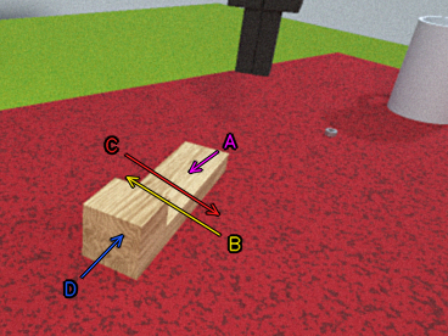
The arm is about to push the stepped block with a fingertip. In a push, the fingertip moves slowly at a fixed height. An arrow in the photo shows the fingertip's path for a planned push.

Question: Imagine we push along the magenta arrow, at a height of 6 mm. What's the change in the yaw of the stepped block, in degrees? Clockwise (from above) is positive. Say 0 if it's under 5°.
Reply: 0
